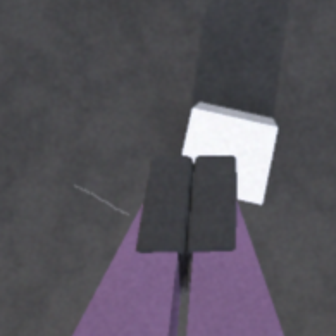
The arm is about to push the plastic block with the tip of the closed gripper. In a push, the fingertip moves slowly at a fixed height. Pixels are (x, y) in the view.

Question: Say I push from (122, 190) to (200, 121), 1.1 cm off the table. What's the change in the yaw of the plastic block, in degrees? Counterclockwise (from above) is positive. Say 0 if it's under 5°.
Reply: -19
